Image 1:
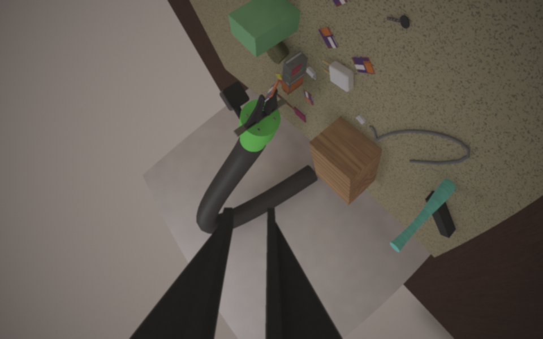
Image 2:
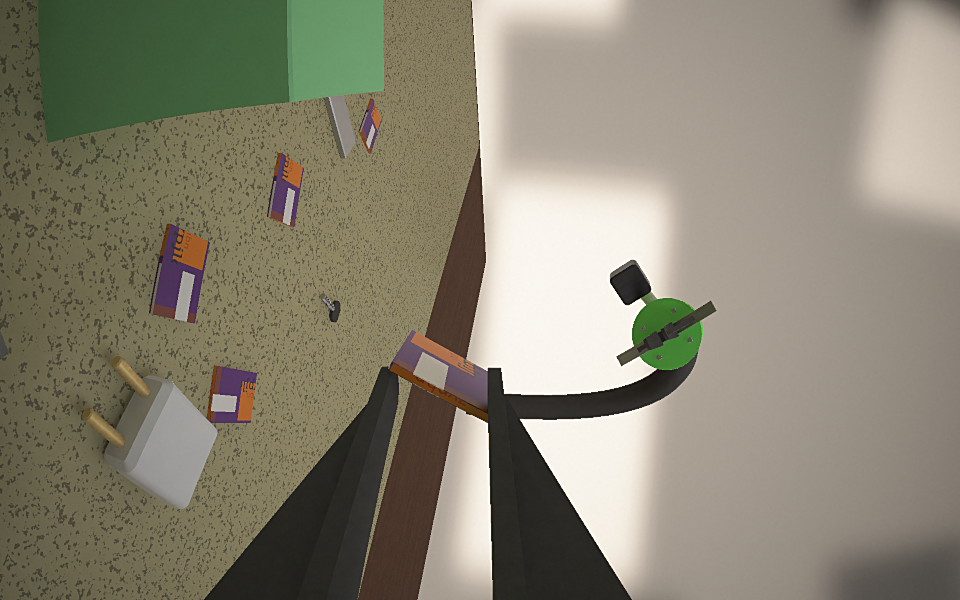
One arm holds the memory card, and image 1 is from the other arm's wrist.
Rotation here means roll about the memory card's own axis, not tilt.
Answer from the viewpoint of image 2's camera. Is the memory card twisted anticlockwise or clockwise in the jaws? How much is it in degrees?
Clockwise, 29°
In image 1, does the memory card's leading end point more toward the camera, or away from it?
Toward
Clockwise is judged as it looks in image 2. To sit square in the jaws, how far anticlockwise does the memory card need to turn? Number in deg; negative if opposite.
29
